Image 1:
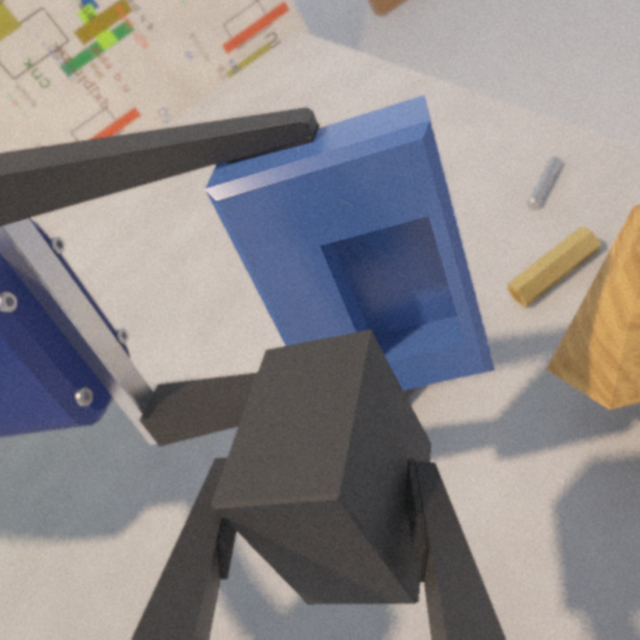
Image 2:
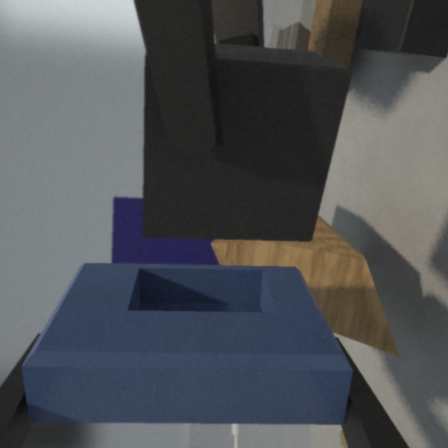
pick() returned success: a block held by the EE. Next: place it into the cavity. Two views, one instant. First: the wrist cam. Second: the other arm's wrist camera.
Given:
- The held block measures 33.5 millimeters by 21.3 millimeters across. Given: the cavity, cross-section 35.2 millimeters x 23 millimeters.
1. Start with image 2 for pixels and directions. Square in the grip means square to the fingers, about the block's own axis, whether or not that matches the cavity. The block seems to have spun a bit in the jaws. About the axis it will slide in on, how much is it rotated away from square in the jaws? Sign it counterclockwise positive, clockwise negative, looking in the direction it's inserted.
26°

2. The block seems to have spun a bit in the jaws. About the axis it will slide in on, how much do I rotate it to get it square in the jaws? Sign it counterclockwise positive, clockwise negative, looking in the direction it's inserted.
-26°

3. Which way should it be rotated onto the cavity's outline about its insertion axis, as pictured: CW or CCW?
CW

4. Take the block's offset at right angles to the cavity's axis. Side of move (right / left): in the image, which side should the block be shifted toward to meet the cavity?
Left

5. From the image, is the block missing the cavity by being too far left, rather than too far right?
No

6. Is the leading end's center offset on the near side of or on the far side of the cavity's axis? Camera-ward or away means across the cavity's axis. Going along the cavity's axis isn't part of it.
Near side

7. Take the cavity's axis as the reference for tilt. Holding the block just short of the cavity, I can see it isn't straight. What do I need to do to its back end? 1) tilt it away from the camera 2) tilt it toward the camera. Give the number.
1

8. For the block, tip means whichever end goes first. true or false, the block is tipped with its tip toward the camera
false

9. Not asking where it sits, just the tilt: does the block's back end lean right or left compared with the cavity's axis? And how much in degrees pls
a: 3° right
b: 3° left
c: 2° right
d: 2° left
a

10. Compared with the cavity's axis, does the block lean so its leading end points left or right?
Left

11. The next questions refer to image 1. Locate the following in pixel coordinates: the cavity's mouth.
(396, 298)

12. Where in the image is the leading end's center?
(352, 396)

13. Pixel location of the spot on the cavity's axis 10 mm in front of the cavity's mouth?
(398, 327)

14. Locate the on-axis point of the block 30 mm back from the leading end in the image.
(323, 541)

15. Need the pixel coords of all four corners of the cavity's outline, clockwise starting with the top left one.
(319, 245), (428, 216), (465, 344), (370, 366)

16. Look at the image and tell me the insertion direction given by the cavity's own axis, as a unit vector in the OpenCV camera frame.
[0.03, -0.61, 0.79]

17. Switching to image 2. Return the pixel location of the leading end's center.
(222, 215)

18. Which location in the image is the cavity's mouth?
(201, 288)

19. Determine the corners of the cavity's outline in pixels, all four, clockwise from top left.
(139, 267), (262, 270), (277, 312), (127, 310)

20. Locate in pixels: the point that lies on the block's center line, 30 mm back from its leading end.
(239, 69)

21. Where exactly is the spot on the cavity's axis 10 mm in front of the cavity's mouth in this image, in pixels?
(202, 252)

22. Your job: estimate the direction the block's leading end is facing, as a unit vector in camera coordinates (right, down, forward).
[-0.08, 0.86, 0.50]

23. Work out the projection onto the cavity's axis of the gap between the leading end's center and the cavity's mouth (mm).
23 mm

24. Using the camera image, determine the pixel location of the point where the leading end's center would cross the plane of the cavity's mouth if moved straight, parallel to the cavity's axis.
(217, 310)

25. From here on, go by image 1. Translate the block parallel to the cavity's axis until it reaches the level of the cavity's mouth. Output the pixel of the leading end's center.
(355, 321)

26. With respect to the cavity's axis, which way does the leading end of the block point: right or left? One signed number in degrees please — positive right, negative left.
8

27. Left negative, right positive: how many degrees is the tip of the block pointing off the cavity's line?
8°
